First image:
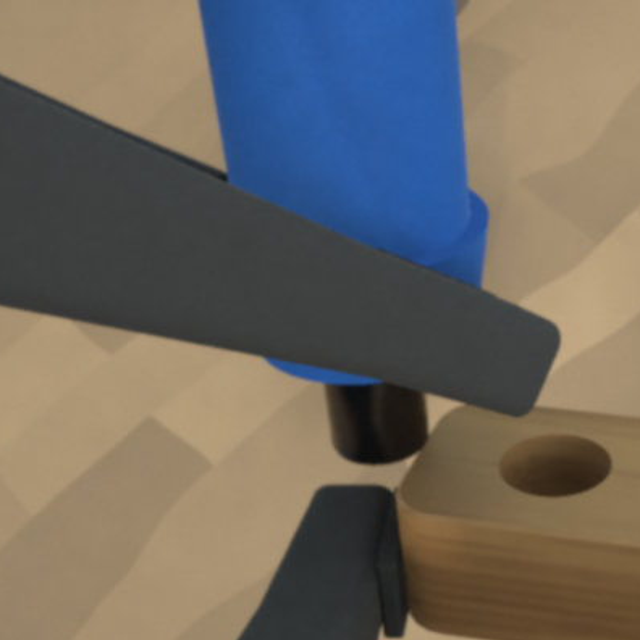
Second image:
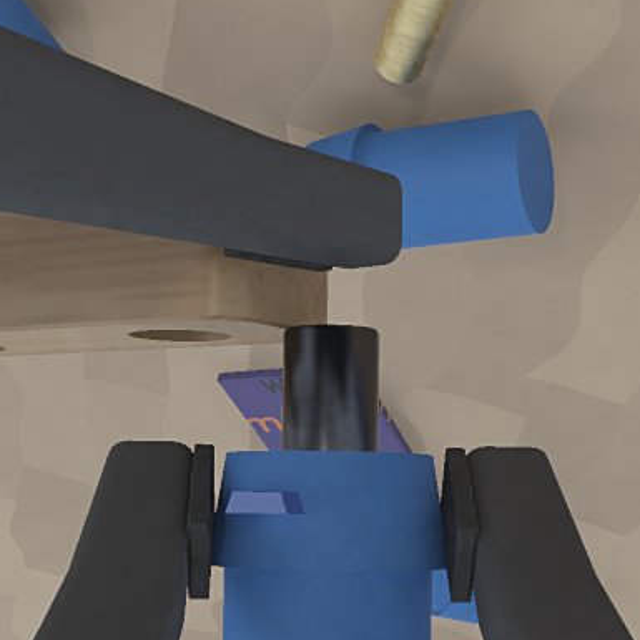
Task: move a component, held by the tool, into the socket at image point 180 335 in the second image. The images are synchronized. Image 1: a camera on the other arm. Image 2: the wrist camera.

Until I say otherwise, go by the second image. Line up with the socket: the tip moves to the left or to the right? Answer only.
left
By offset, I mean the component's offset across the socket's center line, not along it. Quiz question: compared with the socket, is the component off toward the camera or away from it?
Toward it
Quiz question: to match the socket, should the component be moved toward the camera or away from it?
Away from it
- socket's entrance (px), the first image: [555, 464]
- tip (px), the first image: [381, 440]
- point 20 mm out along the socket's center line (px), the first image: [549, 305]
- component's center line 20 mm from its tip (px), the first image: [362, 283]
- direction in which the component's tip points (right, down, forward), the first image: [0.00, 0.83, 0.56]
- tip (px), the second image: [331, 329]
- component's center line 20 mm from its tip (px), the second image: [329, 503]
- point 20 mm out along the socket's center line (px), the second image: [177, 499]
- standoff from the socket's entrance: 0.1 mm
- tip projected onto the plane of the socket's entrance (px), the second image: [331, 328]
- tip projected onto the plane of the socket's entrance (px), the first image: [381, 441]
